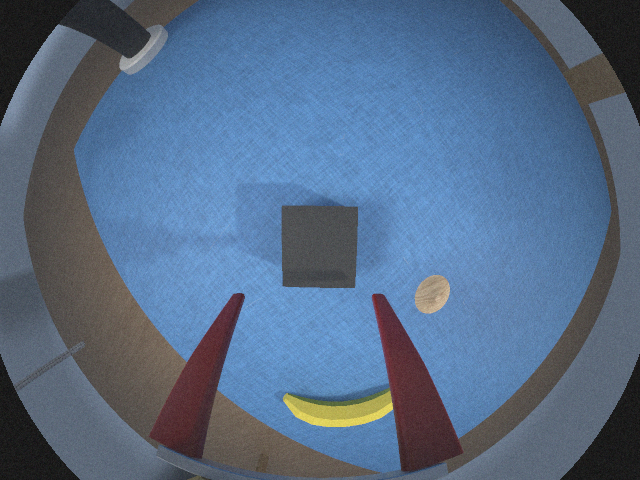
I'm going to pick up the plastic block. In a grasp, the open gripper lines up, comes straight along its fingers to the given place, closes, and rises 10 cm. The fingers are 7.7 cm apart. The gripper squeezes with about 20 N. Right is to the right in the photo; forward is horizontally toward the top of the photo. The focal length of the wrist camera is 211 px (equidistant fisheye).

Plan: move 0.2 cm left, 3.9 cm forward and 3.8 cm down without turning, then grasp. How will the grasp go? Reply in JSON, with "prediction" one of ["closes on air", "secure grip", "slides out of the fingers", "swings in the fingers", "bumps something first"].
{"prediction": "secure grip"}

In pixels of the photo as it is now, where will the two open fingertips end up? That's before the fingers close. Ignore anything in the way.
[257, 228] and [360, 227]

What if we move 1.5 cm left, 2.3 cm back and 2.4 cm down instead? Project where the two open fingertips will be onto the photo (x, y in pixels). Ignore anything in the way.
[240, 311] and [342, 314]

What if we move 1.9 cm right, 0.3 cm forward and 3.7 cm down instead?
[285, 275] and [385, 273]

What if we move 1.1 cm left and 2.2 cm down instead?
[240, 284] and [349, 284]

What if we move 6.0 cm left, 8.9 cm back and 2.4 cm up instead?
[184, 398] and [277, 418]

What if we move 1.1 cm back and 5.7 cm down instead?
[268, 283] and [356, 283]

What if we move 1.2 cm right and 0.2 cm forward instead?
[263, 294] and [391, 292]
